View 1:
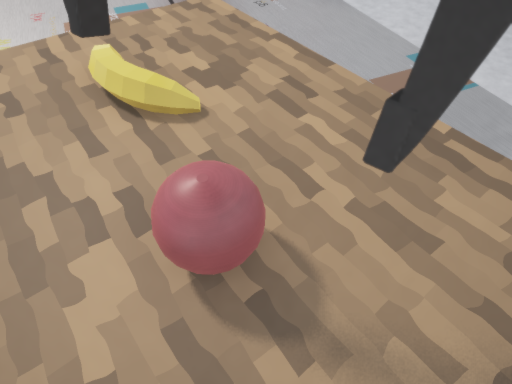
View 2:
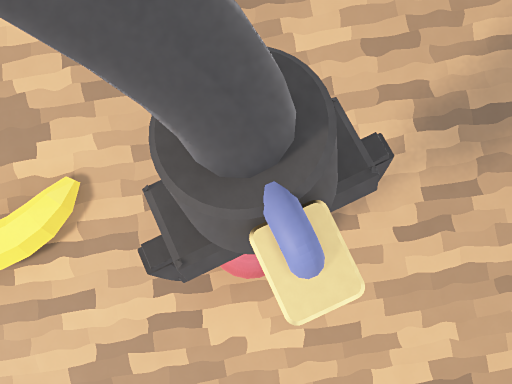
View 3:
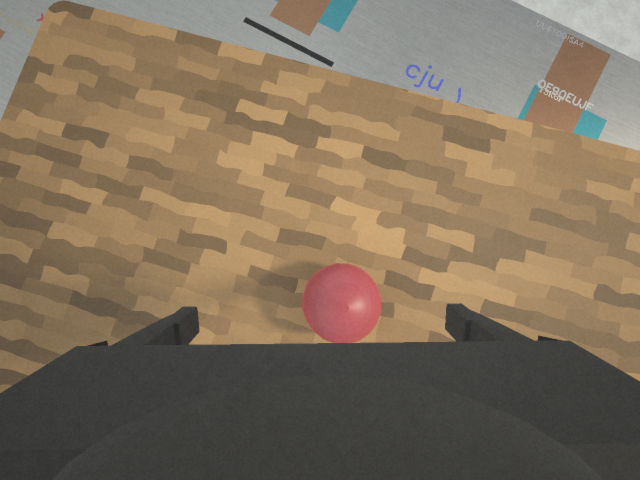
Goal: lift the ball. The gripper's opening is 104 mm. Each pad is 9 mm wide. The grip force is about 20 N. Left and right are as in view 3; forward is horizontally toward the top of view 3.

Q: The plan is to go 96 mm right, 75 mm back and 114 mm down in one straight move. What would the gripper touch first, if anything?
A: The banana
